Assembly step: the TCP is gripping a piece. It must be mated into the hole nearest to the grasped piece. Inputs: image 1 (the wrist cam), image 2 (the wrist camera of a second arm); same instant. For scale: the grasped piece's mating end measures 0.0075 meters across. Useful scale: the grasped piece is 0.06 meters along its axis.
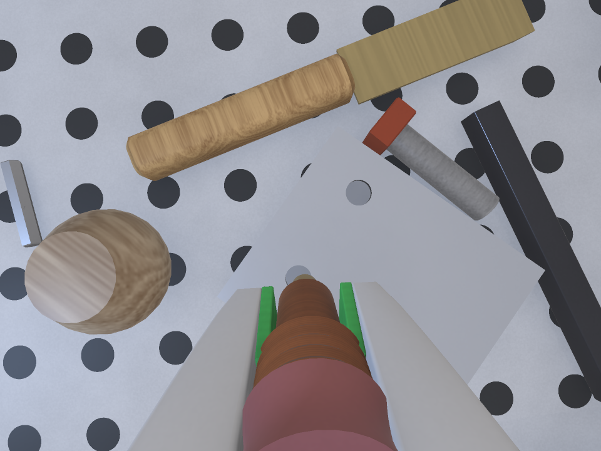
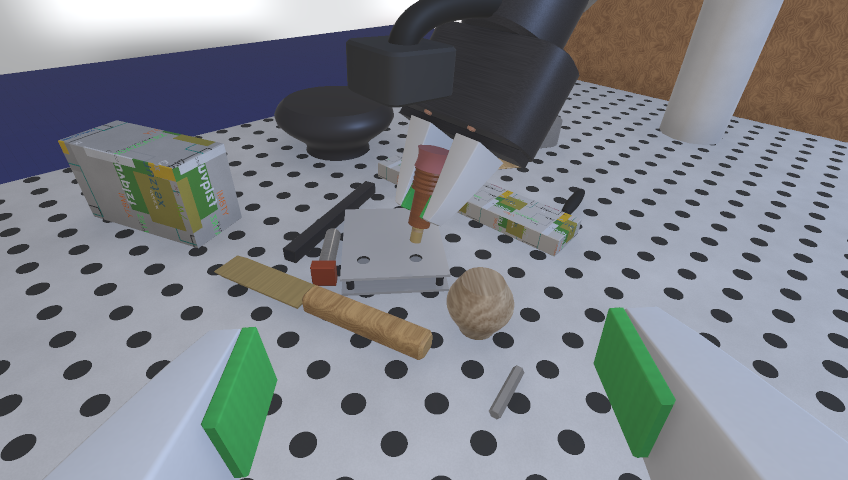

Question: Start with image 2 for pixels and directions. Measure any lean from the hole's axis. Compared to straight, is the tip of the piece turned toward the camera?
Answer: Yes
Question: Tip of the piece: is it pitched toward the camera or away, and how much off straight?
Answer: Toward, 10.6°
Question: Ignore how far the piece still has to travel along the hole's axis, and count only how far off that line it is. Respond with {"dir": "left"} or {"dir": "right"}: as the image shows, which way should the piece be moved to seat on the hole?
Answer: {"dir": "right"}
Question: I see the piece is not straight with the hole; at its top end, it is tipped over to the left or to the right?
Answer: It is tipped to the right.
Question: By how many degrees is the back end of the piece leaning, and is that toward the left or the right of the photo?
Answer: 9.8°, toward the right.
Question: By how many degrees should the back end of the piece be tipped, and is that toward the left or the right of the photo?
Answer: 9.8°, toward the left.
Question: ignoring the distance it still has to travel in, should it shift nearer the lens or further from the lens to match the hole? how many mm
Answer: nearer the lens, 1.8 mm
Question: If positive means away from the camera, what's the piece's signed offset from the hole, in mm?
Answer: +1.8 mm
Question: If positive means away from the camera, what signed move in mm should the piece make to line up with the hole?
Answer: -1.8 mm
